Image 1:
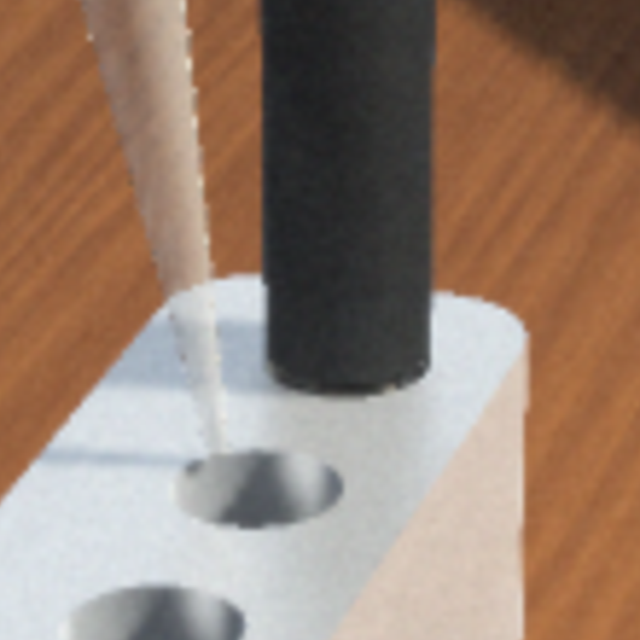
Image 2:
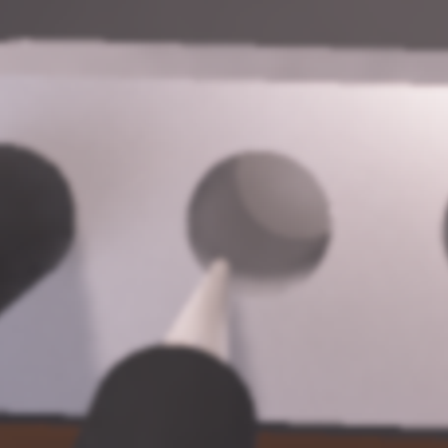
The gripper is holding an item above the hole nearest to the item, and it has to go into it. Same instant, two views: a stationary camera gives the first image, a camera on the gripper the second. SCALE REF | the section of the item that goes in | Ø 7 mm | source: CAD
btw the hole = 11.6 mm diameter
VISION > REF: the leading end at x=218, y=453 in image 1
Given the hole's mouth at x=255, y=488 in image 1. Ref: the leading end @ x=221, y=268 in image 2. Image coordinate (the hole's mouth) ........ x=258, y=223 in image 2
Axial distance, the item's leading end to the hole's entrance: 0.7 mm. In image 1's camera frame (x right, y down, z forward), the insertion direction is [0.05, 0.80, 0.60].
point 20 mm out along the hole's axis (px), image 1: x=251, y=201
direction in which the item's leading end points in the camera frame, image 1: [0.20, 0.80, 0.56]
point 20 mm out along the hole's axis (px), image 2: x=228, y=259
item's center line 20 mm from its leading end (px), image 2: x=196, y=350
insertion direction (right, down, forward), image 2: [0.08, -0.11, 0.99]
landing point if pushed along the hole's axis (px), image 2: x=222, y=267
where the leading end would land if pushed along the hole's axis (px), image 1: x=218, y=463
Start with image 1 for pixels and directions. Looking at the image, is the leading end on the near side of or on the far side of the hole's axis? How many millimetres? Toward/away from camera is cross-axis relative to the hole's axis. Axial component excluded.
3.8 mm to the far side
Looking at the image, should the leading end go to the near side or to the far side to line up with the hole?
near side
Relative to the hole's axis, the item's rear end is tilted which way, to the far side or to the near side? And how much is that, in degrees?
1° to the far side
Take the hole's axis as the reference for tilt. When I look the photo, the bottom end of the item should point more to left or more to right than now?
left
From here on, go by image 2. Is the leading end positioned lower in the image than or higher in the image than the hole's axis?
lower
